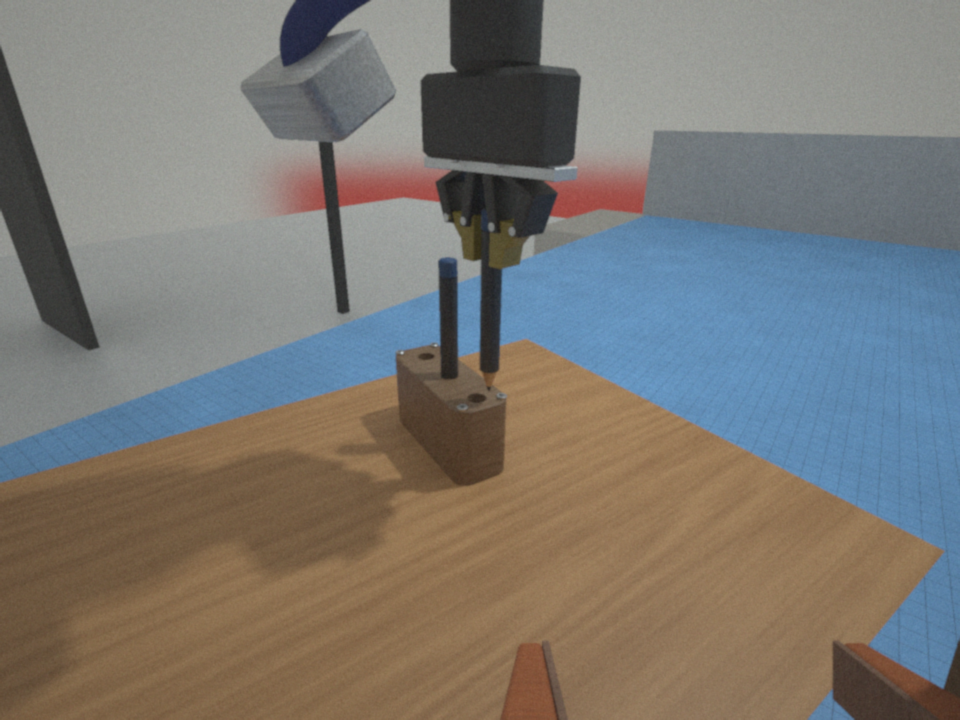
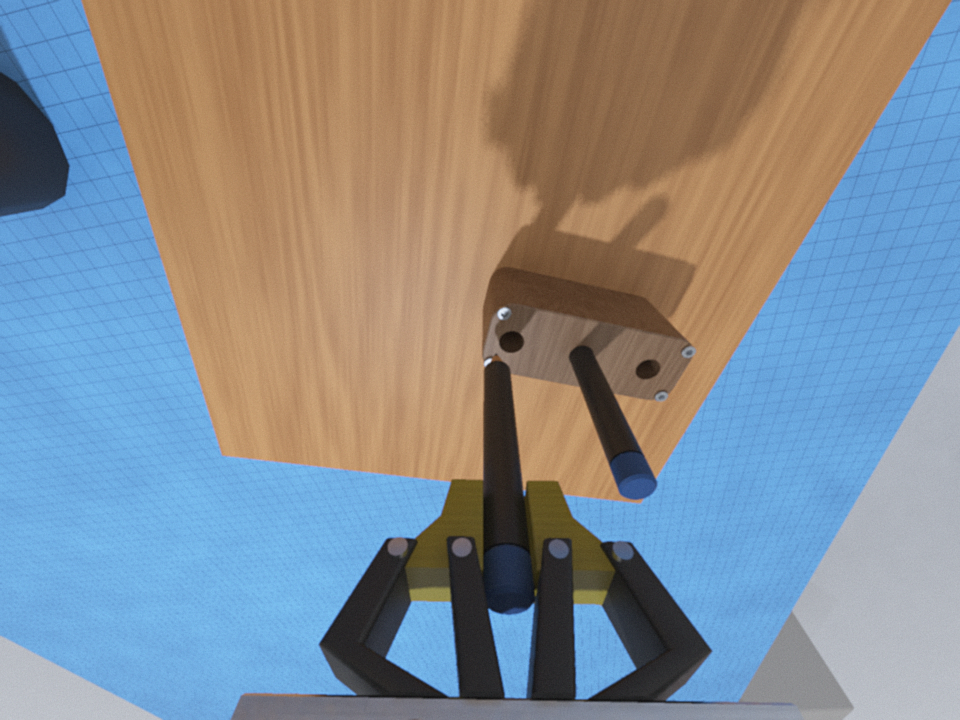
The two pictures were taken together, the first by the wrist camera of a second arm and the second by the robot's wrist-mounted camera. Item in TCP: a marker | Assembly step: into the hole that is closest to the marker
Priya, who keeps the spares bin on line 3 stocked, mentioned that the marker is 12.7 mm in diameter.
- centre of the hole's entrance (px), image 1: [476, 398]
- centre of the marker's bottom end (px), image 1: [488, 390]
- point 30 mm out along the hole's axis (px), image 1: [477, 356]
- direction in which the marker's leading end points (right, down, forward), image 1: [-0.01, 0.91, 0.42]
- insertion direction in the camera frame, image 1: [-0.01, 0.91, 0.42]
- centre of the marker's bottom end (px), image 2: [496, 354]
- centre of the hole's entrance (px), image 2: [511, 342]
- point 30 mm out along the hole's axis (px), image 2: [515, 375]
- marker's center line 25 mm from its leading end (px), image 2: [497, 383]
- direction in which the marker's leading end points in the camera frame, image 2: [0.01, -0.53, 0.85]
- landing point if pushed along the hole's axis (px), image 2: [495, 347]
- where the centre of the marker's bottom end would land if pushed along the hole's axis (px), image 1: [488, 401]

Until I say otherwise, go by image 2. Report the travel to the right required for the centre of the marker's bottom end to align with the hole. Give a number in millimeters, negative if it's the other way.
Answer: +8

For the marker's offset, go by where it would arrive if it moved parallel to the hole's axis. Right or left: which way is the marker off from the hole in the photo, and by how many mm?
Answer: Left, 8 mm

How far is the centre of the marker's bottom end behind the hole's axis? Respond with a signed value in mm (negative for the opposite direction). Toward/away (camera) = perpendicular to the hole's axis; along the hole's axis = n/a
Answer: +2
